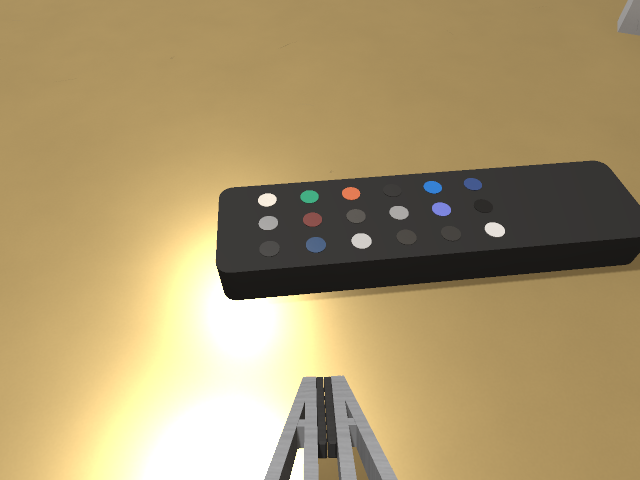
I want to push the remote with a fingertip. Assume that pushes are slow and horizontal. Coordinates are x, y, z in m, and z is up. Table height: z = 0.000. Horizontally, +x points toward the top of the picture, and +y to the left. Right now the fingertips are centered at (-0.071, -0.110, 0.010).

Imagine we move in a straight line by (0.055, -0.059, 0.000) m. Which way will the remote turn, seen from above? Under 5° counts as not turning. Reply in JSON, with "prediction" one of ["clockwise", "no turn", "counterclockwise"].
{"prediction": "counterclockwise"}

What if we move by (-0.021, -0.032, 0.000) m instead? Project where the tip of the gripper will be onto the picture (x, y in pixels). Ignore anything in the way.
(447, 459)

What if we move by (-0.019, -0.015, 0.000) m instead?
(382, 452)

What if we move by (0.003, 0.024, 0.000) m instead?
(242, 374)
